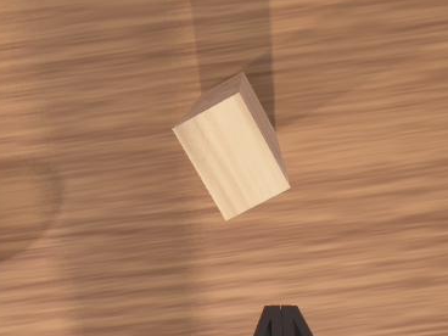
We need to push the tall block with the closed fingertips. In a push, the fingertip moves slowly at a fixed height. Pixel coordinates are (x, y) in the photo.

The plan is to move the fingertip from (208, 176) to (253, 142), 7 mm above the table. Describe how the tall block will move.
It slides, and turns counterclockwise by about 30° (seen from above).
